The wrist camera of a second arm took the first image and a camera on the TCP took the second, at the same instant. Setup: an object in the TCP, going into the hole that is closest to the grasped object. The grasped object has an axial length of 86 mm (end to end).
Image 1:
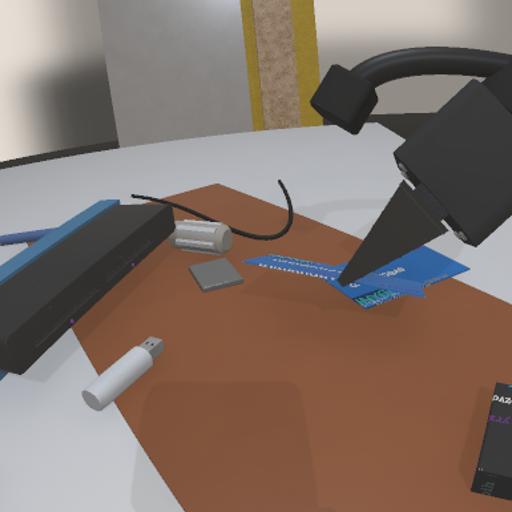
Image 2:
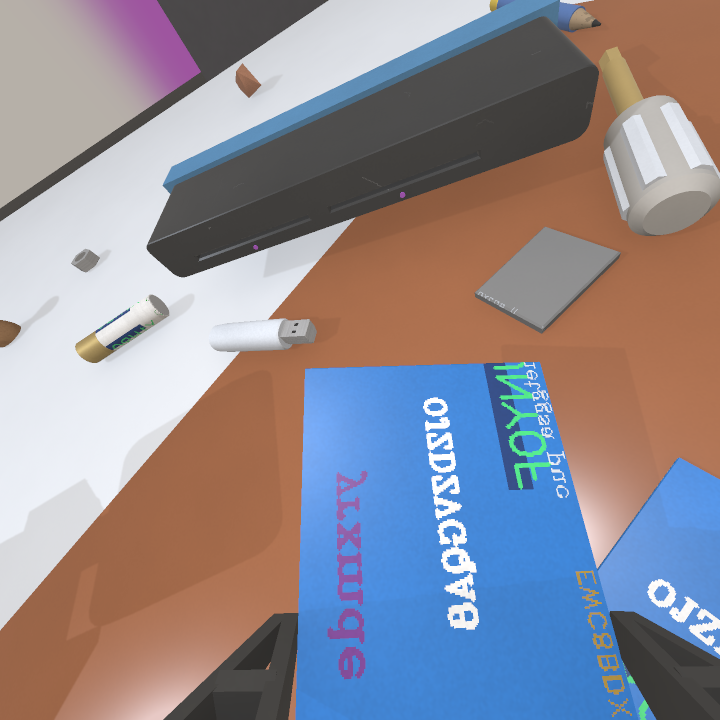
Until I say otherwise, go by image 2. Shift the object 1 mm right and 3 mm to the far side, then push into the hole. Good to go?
Not yet. Swing the object's tail end 8° to the near side, pivoting on its leading end. Twist it 21° counterclockwise, as seen from its tail end. Then make that move, and push it straight in.
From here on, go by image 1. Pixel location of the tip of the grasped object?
(258, 257)
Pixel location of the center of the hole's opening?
(131, 258)
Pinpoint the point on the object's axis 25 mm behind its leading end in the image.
(304, 266)
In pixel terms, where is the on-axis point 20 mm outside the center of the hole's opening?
(161, 259)
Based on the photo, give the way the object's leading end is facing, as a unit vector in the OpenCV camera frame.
[-0.94, -0.19, 0.28]
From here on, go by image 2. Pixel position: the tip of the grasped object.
(423, 365)
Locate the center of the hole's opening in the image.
(399, 183)
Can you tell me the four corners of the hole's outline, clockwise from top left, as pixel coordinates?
(331, 207), (476, 153), (476, 157), (332, 210)
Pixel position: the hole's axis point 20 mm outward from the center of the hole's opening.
(404, 218)
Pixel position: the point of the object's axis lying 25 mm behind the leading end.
(437, 480)
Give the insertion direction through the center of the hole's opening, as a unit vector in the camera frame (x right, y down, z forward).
[-0.02, -0.86, 0.52]
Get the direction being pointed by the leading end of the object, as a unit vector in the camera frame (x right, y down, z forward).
[-0.04, -0.92, 0.39]
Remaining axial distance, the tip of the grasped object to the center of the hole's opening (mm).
78 mm
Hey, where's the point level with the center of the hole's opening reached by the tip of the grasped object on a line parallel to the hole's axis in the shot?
(396, 175)
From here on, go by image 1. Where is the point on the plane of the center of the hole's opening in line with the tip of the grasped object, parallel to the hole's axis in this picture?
(130, 253)
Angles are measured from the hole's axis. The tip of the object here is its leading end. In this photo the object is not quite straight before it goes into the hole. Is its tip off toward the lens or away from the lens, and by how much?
Toward the lens, 2°
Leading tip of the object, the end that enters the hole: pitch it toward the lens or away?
Away
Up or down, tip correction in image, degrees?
Down 8°
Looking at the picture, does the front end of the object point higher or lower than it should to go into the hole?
higher
